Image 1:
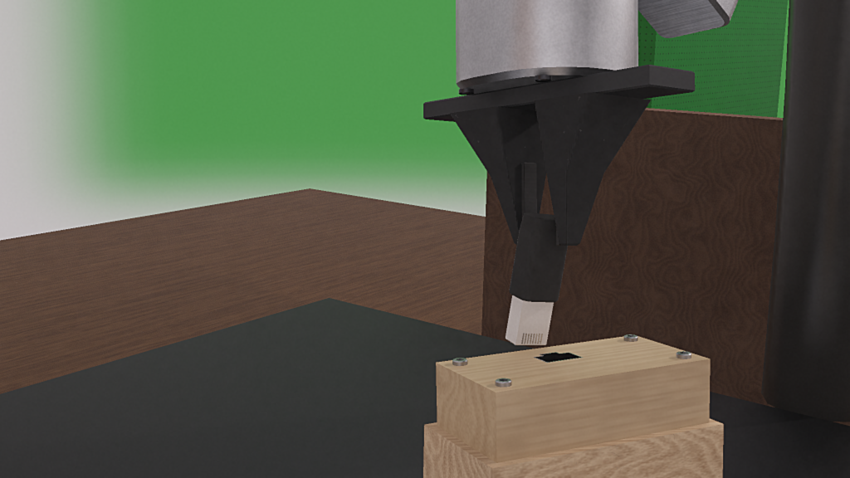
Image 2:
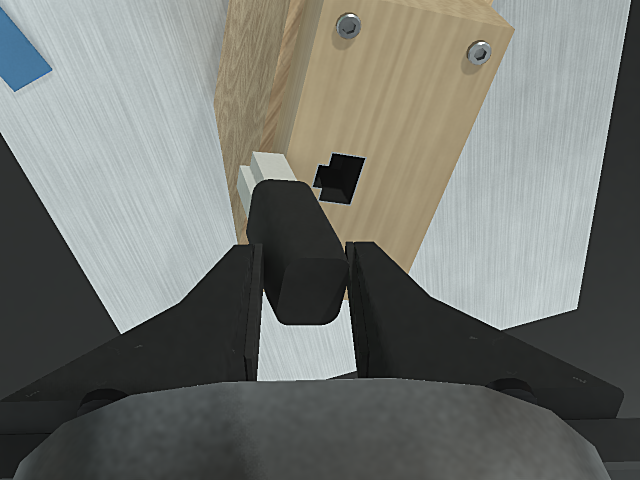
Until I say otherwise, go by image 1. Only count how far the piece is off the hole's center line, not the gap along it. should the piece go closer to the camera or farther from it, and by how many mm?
closer to the camera, 14.0 mm

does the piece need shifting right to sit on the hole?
yes

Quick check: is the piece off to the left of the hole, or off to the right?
It's off to the left.

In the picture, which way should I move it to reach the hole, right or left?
right

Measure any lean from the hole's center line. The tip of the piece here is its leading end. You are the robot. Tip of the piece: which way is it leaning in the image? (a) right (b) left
b

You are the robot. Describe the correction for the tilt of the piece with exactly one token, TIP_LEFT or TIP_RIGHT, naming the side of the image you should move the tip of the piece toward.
TIP_RIGHT

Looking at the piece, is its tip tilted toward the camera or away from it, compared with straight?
away
